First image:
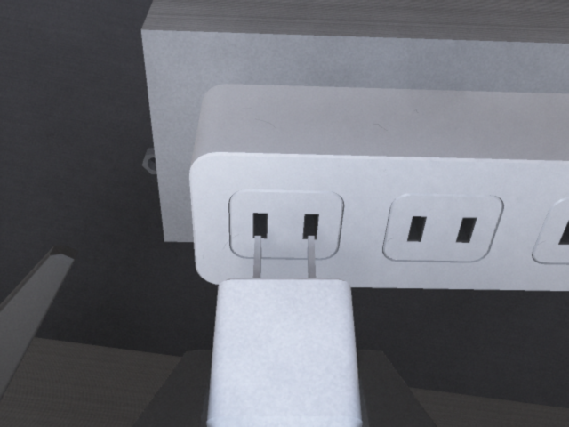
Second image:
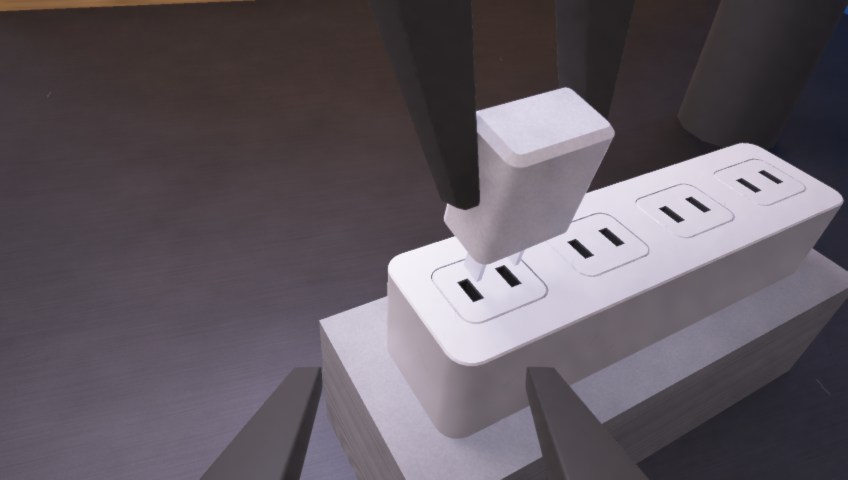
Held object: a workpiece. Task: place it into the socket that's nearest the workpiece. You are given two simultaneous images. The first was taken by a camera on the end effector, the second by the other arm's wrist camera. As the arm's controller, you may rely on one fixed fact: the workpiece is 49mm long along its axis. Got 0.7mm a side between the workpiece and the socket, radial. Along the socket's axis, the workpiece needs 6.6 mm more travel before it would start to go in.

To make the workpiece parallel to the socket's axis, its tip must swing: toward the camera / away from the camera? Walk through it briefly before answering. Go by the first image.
If it were straight, the workpiece would be seen about 42° from end-on
It's seen about 51° from end-on
Its back end leans 51 - 42 = 9° away from the camera, so its tip points toward the camera
Final answer: away

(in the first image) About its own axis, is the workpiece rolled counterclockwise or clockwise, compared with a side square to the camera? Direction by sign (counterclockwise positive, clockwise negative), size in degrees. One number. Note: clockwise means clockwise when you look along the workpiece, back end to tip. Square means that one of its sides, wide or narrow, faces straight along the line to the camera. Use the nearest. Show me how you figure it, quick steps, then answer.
Across its tip, its midline runs from [255, 242] to [313, 242]
Square to the camera, that would run from [255, 242] to [313, 242]
So it's rolled about 0°
Final answer: 0

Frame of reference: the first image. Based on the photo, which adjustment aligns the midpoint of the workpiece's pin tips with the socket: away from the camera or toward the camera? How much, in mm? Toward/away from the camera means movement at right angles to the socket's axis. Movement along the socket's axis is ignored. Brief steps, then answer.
The first image: tip at [284, 242], socket at [285, 226]
The second image: tip at [491, 265], socket at [489, 282]
Let g be the gap along the axis, d the offset away from the first image's camera, and s the offset to the right in the first image
s ≈ -0.4 mm
In the first image it looks 4.0 mm out along the axis: 0.65 g + 0.76 d = 4.0
In the second image it looks 4.7 mm out along the axis: 0.72 g - 0.49 d + 0.5 s = 4.7
Solving: g = 6.6 mm, d = -0.4 mm
Final answer: away, 0.4 mm

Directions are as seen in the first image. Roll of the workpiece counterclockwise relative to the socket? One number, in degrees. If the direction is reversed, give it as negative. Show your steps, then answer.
Across its tip, its midline runs from [255, 242] to [313, 242]
Matched to the socket, that would run from [255, 242] to [313, 243]
So it's rolled about 2° counterclockwise
Final answer: +2

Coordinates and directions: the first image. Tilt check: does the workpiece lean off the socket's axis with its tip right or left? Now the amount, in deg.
right, 1°
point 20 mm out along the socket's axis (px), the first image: [286, 283]
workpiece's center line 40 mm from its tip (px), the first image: [284, 398]
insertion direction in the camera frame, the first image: [-0.01, -0.63, 0.77]
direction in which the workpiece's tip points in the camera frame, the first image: [0.00, -0.75, 0.66]
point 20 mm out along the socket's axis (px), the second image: [500, 227]
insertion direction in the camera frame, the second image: [-0.07, 0.75, 0.66]
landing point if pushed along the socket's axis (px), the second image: [487, 282]
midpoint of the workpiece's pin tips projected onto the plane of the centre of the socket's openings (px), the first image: [284, 225]
